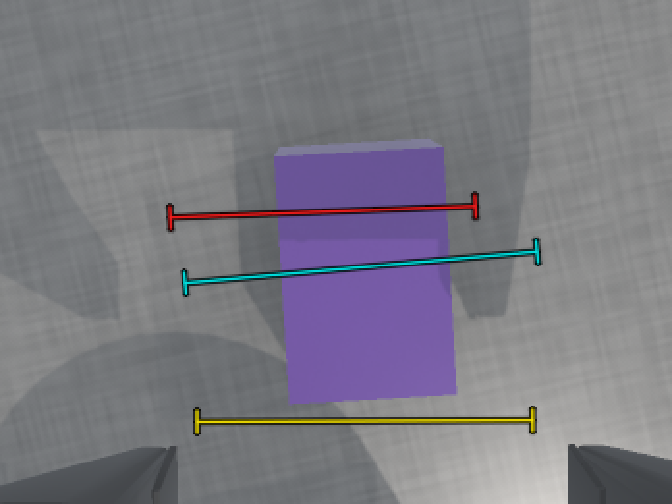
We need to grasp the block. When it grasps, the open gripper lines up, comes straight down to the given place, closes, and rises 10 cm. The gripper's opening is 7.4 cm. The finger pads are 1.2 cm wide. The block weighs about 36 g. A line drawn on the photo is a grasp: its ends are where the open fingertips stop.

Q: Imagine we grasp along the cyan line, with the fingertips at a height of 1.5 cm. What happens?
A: It's held firmly, and lifts cleanly.
